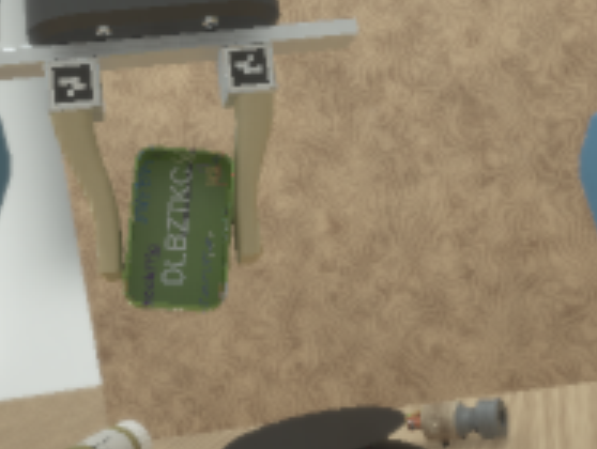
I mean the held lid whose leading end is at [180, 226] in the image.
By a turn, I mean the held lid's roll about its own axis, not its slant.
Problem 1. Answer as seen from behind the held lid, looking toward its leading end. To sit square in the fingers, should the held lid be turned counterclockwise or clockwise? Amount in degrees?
clockwise, 11 degrees
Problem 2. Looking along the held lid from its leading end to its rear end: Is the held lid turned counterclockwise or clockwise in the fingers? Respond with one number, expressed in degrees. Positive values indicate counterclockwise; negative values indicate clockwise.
-11
